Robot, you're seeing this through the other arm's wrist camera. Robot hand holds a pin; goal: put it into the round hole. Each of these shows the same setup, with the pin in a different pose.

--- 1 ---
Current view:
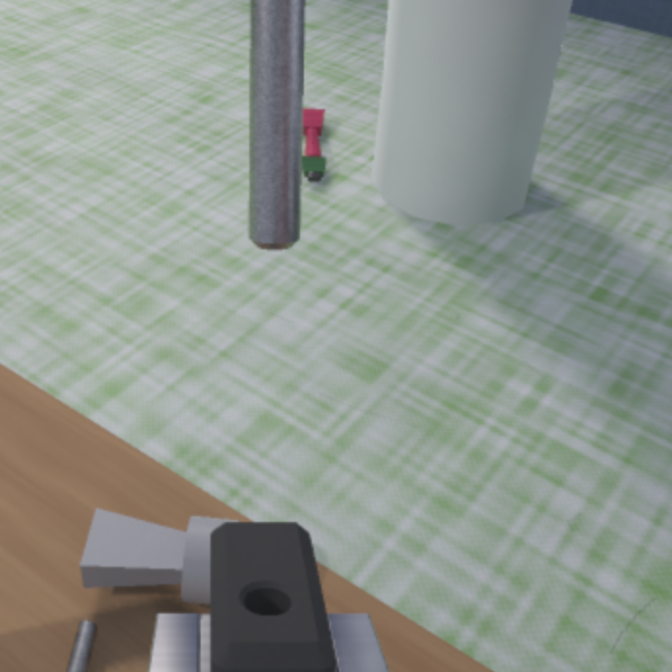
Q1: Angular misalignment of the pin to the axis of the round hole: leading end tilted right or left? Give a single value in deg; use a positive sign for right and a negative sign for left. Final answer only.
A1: 0.3
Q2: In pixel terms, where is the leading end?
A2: (274, 246)

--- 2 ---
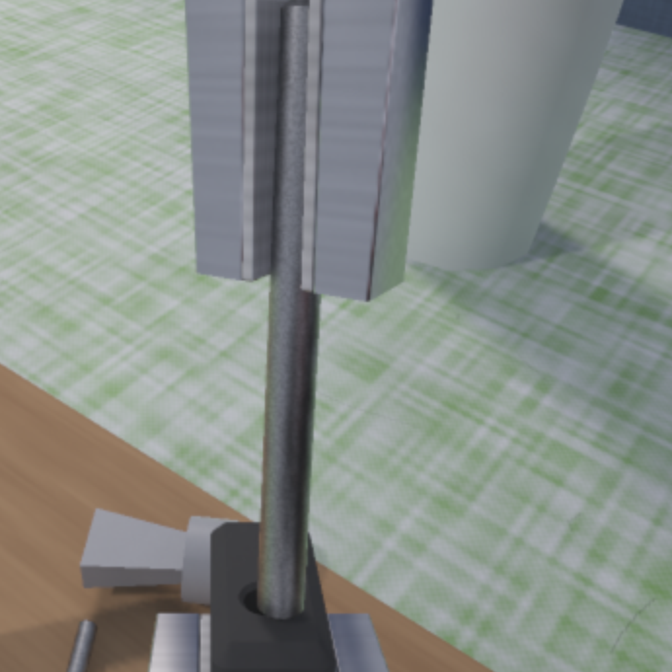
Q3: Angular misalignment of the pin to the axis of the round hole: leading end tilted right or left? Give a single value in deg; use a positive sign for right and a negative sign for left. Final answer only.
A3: -1.2
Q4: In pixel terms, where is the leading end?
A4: (279, 610)

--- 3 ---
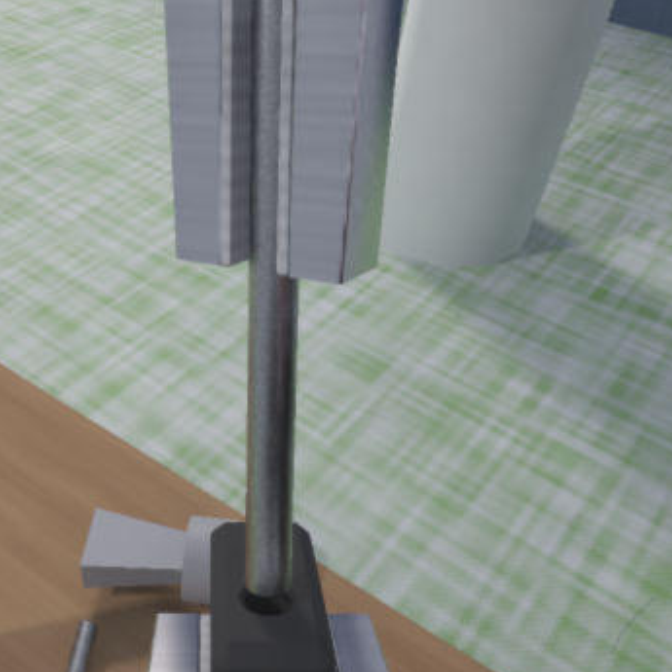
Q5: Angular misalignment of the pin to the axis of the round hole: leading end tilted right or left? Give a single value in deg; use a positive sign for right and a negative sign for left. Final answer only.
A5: 0.0
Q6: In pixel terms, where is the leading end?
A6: (267, 589)

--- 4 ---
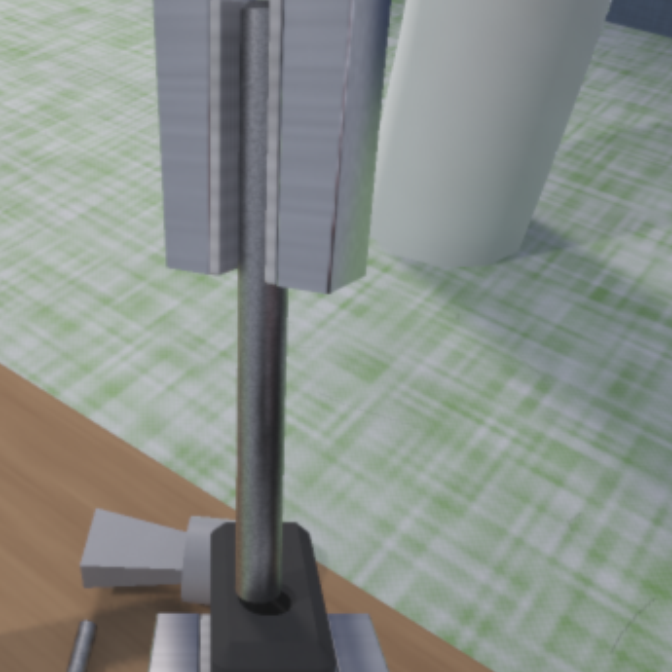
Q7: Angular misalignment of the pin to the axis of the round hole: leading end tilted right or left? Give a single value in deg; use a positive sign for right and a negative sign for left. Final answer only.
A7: 0.0
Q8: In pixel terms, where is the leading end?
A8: (258, 595)

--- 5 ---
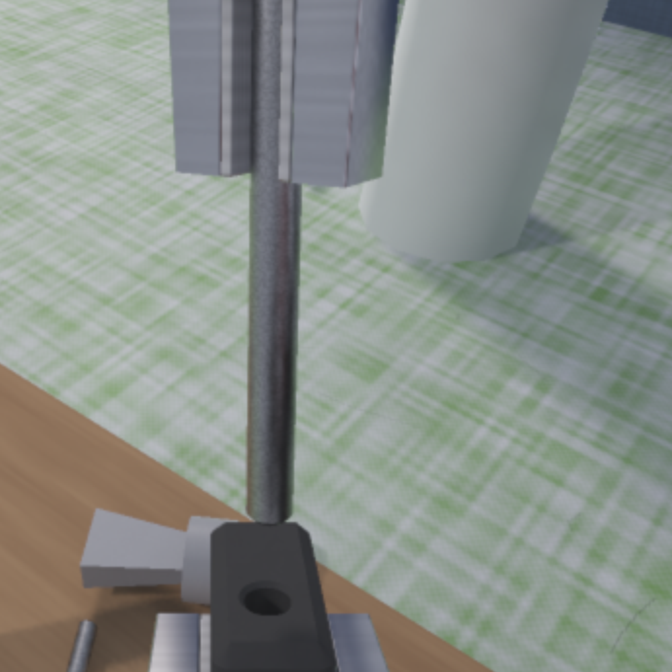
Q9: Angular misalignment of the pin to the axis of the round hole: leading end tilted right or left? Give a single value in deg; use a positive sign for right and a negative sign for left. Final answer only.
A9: 0.0
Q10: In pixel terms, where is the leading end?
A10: (269, 517)

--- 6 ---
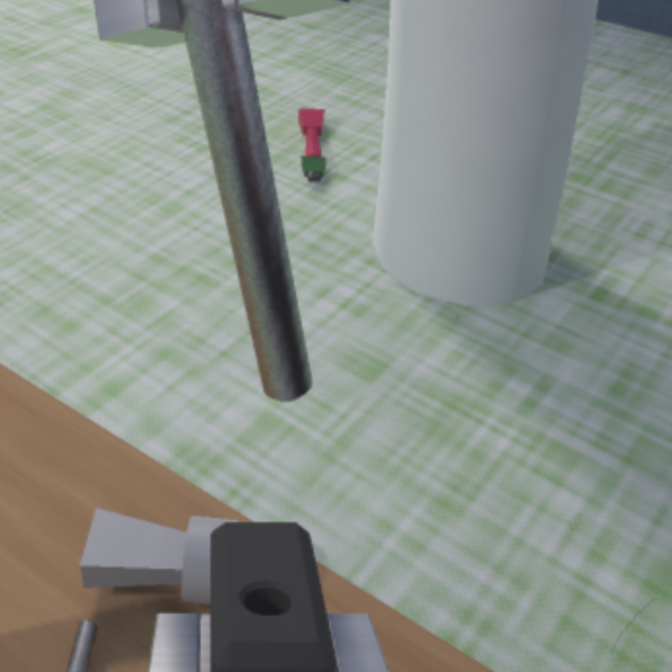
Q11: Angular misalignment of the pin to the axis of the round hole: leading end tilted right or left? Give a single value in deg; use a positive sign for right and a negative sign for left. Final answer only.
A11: 10.9
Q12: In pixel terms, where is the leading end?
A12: (289, 391)

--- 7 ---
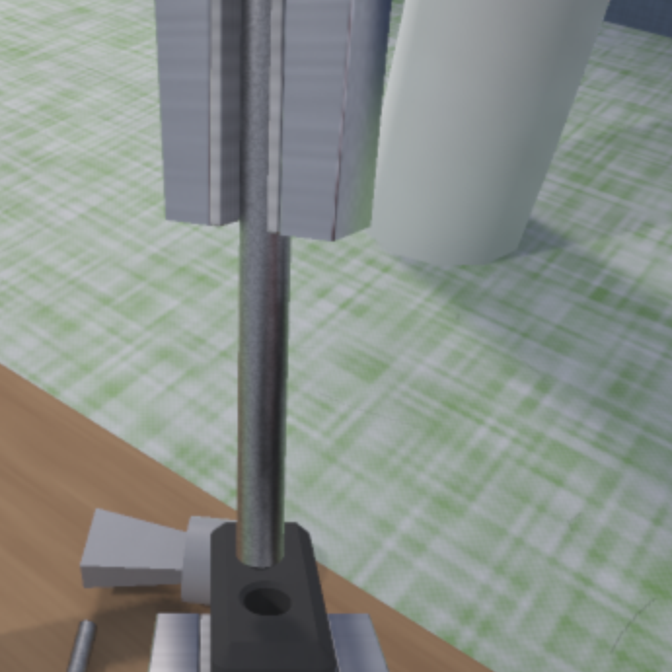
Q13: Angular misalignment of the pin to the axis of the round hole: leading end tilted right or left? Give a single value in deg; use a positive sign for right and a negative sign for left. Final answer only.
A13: 0.0
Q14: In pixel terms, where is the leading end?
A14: (259, 560)

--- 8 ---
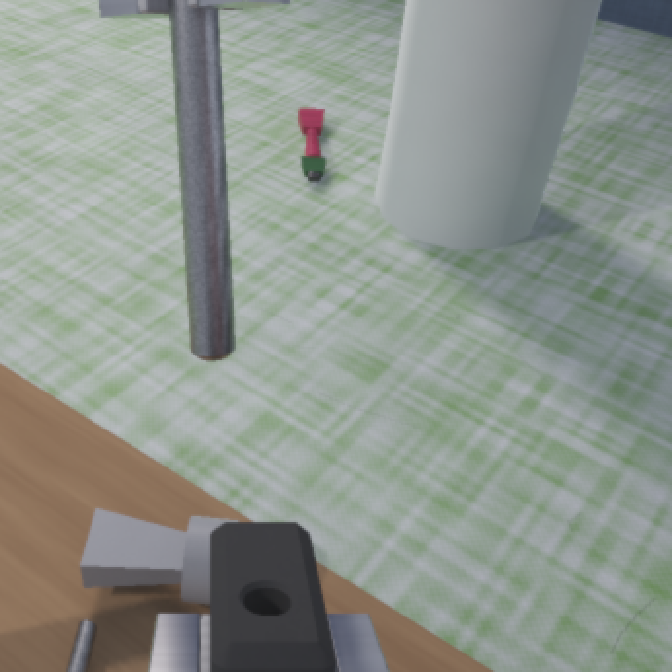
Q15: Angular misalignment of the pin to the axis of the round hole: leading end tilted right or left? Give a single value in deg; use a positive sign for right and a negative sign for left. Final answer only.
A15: 3.3
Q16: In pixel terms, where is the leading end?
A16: (213, 356)
